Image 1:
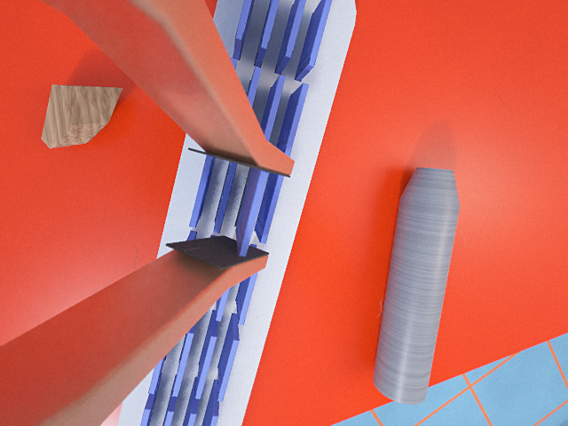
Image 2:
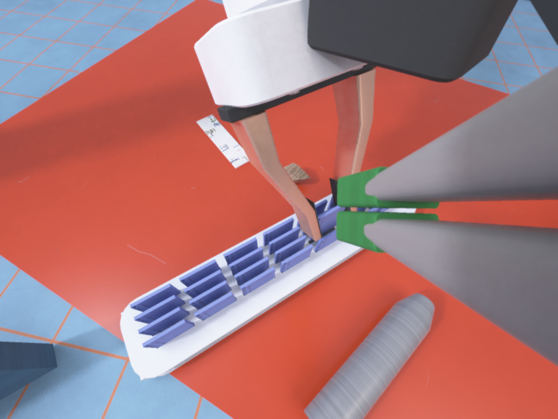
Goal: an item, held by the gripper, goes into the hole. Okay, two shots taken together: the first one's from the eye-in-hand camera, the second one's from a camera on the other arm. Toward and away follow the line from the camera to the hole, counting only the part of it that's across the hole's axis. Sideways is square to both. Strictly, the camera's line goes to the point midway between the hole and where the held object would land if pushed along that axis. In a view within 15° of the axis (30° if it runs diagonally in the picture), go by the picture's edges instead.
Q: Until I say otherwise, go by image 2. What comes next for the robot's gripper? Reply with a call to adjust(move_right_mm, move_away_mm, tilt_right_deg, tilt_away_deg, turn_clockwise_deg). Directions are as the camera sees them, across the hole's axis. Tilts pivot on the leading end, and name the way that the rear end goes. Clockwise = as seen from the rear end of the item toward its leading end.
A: adjust(0.2, 0.1, 0, 0, 0)
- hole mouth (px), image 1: (245, 196)
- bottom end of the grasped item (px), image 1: (246, 199)
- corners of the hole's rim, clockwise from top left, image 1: (250, 164), (257, 166), (241, 228), (234, 226)
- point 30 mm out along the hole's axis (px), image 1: (251, 208)
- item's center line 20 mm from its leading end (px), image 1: (250, 207)
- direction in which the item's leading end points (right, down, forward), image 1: [-0.18, -0.16, 0.97]
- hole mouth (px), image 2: (321, 235)
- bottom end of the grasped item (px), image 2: (323, 231)
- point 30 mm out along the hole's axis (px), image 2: (329, 216)
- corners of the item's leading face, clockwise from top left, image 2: (309, 238), (335, 222), (336, 225), (310, 240)
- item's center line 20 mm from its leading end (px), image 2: (328, 219)
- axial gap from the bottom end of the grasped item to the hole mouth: 7 mm
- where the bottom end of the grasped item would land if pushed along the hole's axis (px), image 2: (321, 235)
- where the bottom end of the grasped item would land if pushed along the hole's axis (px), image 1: (245, 197)
